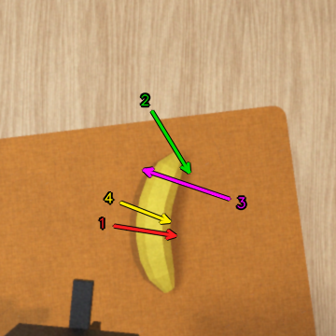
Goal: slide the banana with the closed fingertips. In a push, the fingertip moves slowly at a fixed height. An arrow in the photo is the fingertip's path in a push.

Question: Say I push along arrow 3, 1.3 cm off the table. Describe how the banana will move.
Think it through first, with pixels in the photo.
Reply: The push goes from (229, 198) to (144, 170).
In the photo, it goes mostly left.
The center of mass is at (158, 220).
The push's line passes above the center of mass.
Pushing left, above the center of mass, turns it counterclockwise.
Answer: It slides, and turns counterclockwise by about 30° (seen from above).
